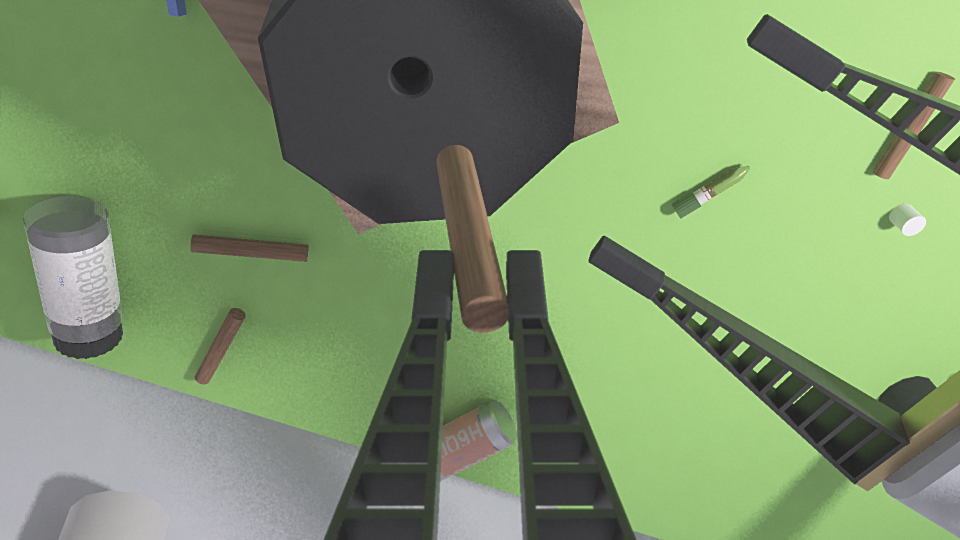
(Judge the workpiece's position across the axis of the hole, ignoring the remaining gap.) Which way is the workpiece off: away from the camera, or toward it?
away
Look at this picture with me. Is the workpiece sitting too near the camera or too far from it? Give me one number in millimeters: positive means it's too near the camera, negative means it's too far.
-6 mm
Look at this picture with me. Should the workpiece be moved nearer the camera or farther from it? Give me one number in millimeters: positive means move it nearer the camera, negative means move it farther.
+6 mm
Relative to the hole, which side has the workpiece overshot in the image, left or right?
Right
